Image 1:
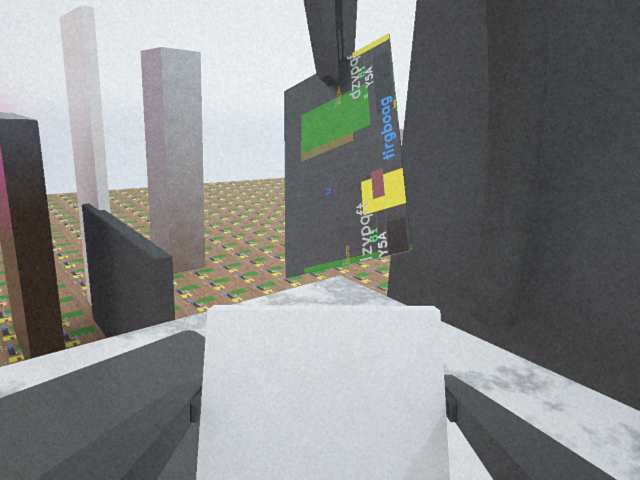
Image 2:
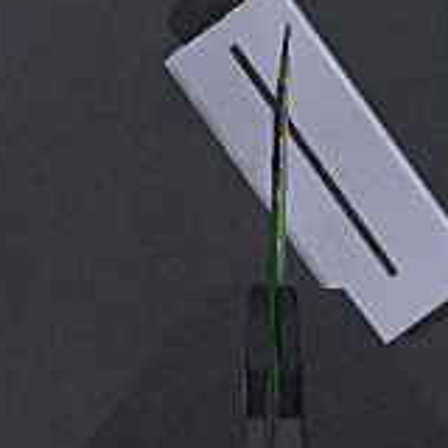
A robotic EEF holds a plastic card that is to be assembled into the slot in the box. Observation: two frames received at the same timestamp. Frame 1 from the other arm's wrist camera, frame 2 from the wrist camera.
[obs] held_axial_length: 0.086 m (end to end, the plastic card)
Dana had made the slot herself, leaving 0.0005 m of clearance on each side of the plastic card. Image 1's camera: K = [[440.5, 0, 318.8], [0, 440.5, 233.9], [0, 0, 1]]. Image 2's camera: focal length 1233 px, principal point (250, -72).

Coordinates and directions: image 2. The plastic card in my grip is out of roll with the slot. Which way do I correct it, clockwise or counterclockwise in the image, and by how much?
Counterclockwise, by 37°.
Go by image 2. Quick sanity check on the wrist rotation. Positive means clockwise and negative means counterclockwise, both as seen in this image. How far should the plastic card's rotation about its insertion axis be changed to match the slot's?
-37°
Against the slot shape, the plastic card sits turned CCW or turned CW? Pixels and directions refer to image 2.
CW
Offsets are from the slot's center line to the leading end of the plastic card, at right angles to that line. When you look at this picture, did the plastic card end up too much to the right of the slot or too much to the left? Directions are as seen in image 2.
left
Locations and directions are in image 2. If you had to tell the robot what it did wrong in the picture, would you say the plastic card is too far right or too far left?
I'd say it's too far left.
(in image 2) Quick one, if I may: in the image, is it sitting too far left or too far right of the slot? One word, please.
left
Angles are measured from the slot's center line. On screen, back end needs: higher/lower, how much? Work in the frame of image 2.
Higher, 4°
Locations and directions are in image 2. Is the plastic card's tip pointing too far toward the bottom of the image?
No
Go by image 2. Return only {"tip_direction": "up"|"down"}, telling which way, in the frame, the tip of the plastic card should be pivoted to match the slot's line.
{"tip_direction": "down"}
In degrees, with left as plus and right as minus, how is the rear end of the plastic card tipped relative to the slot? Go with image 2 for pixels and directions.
+2°
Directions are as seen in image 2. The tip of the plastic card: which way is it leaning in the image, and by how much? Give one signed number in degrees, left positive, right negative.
-2°
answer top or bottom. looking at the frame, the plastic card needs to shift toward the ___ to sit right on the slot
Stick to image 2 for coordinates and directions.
bottom
